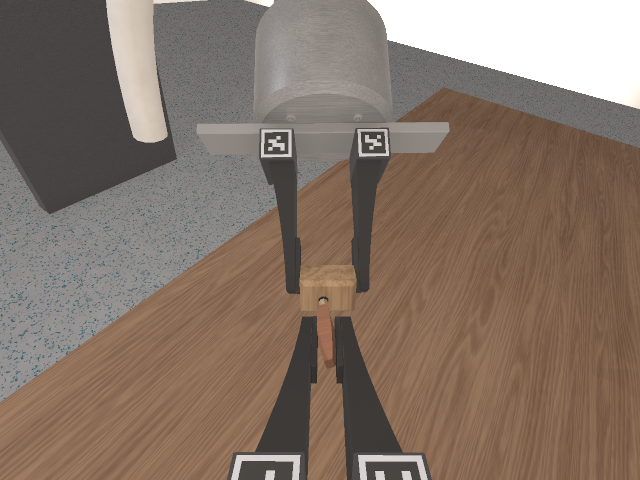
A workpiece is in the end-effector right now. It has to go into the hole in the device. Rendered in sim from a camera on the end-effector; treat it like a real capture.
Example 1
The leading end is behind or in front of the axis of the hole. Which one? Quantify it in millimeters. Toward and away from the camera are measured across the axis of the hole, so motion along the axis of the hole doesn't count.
Behind, 0.1 mm
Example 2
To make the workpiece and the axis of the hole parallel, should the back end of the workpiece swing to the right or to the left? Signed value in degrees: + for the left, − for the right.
2
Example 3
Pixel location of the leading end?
(323, 301)
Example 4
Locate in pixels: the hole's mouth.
(323, 300)
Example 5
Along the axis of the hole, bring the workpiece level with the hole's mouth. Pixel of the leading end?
(323, 300)
